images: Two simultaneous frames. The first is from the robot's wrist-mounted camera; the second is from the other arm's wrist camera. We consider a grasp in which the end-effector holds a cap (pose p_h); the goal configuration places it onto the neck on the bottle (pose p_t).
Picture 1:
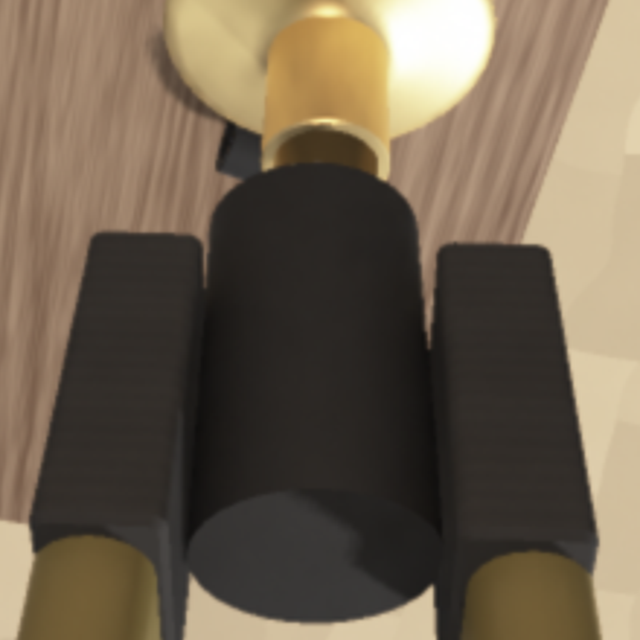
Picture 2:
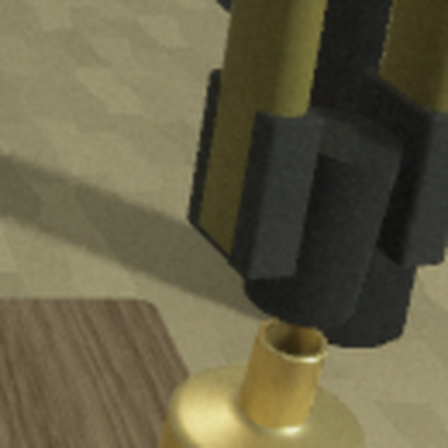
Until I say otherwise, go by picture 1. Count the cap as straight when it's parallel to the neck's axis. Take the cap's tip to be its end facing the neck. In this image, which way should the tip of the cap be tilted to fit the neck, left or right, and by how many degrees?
Right, 2 degrees
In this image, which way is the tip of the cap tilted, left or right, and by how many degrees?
Left, 2 degrees
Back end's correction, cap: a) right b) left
b
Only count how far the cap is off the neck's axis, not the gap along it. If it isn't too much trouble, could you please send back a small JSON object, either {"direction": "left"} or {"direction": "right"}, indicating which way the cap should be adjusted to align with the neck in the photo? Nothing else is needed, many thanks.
{"direction": "right"}
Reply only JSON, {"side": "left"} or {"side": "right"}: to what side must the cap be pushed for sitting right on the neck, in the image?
{"side": "right"}
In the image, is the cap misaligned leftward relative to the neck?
Yes
